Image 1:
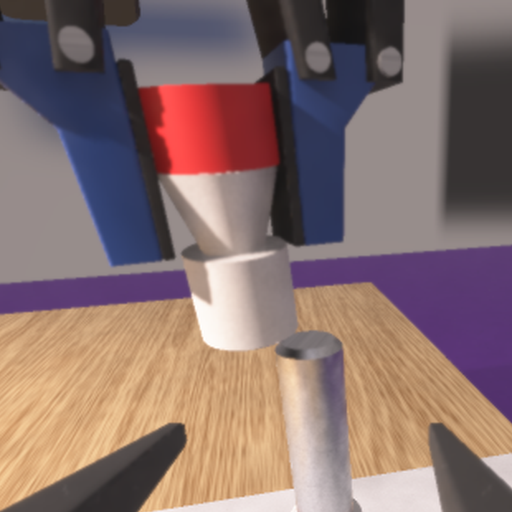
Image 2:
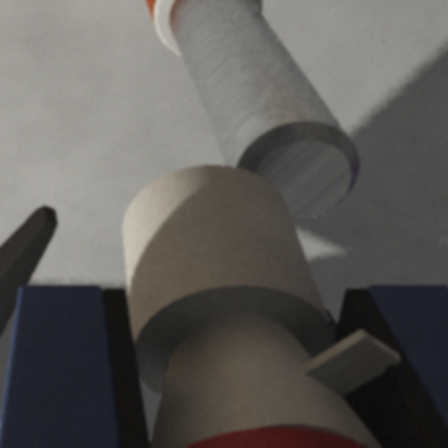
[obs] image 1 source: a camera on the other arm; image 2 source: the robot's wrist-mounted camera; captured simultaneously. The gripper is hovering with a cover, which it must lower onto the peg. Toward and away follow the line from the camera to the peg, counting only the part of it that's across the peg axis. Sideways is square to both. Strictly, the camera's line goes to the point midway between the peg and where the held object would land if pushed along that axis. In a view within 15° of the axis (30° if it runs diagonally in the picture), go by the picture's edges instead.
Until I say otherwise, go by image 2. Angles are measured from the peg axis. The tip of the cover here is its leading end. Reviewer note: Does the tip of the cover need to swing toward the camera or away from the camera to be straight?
The tip needs to swing 3° away from the camera.

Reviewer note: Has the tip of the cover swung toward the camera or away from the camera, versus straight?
The tip has swung 3° toward the camera.

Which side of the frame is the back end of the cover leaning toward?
Left

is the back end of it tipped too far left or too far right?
left

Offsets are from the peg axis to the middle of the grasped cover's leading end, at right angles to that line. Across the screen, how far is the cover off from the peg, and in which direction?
14.8 mm to the left

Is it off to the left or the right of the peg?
left

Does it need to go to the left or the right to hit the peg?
right
